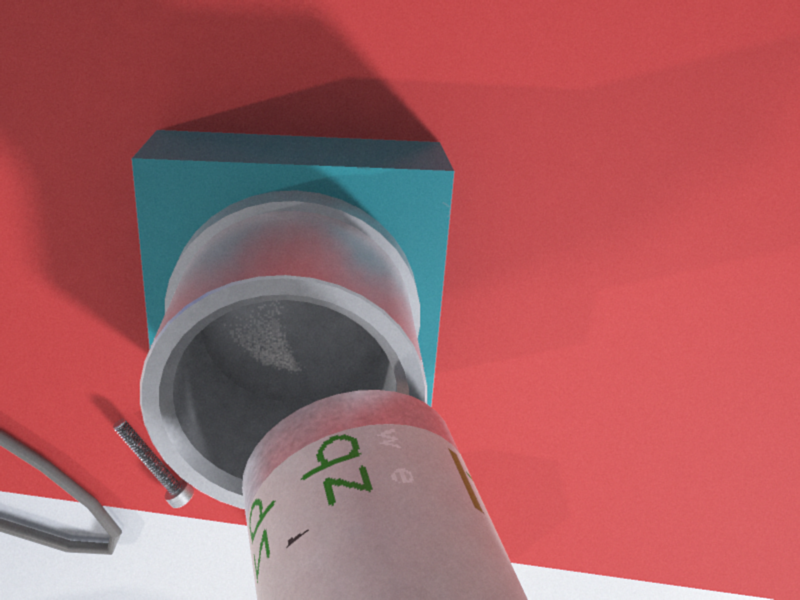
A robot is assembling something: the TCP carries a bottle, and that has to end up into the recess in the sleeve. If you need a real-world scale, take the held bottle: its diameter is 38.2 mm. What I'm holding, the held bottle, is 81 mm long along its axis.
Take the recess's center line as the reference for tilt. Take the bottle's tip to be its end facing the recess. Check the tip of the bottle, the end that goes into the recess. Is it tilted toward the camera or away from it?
Toward the camera
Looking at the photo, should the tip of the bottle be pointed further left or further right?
It should be pointed further right.
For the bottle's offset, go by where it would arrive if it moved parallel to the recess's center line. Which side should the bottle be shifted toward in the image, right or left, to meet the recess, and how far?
Left, 11 mm
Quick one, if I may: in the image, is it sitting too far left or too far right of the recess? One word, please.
right
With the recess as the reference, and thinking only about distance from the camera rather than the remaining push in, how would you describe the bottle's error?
Further from the camera than the target
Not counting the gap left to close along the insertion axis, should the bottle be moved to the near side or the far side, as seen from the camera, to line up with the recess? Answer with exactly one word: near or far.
near
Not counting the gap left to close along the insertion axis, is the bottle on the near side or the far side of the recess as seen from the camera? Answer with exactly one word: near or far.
far
